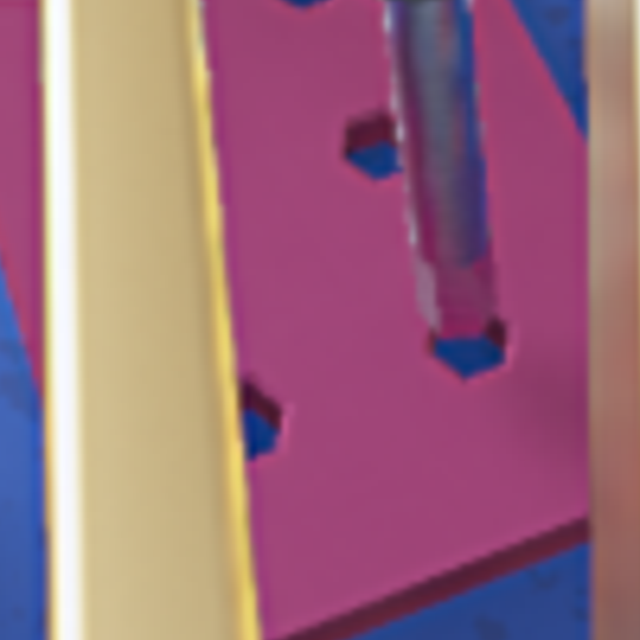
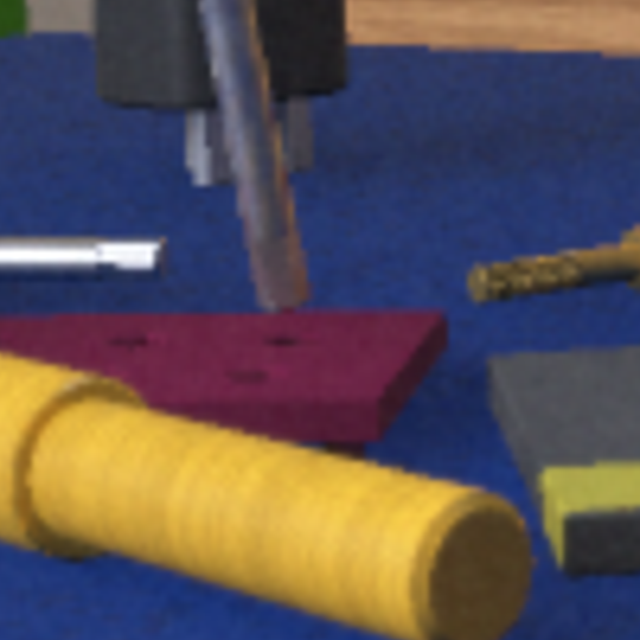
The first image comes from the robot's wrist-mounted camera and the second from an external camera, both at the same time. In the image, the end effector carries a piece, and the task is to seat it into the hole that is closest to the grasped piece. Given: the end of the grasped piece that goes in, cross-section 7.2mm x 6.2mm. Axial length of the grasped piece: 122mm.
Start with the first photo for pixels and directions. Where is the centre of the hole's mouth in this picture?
(471, 336)
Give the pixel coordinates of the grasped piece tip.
(458, 309)
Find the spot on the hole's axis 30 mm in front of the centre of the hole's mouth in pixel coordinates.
(489, 136)
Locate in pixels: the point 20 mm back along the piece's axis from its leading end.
(442, 157)
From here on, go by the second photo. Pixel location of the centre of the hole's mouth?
(292, 338)
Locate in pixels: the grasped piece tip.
(286, 305)
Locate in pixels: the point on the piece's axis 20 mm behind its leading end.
(257, 162)
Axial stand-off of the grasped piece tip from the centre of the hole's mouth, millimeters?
4.8 mm
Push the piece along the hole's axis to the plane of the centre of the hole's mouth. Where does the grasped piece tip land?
(288, 340)
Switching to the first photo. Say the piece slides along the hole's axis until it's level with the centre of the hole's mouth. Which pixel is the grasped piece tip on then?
(456, 339)
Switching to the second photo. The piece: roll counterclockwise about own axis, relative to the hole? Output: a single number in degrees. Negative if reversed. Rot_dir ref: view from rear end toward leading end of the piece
-20.1
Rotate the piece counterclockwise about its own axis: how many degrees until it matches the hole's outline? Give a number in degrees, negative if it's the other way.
20.1
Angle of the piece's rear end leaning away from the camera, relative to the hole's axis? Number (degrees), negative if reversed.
-2.1
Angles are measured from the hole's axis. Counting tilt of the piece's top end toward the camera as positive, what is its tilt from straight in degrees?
2.1°
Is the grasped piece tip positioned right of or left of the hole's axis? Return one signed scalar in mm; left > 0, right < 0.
0.5
